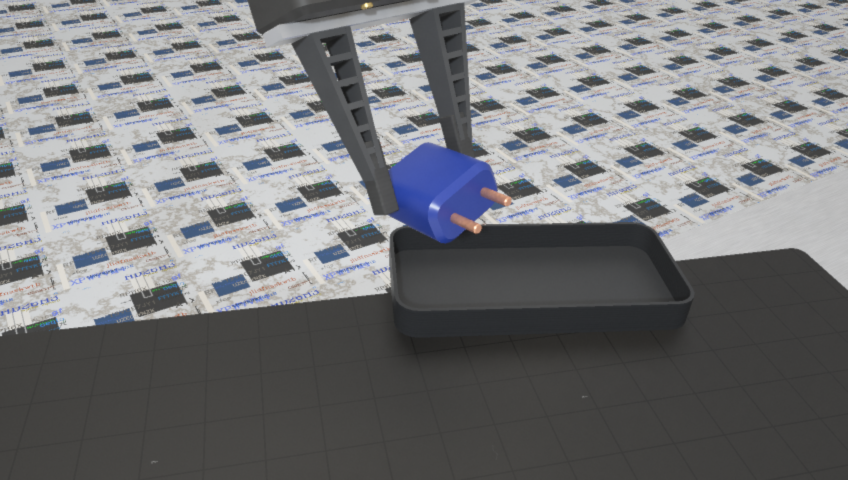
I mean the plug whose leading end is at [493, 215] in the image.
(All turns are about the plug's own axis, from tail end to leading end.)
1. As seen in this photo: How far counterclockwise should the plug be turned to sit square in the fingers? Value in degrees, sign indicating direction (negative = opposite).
-20

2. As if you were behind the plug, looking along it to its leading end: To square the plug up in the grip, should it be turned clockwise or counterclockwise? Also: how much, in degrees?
counterclockwise, 20°
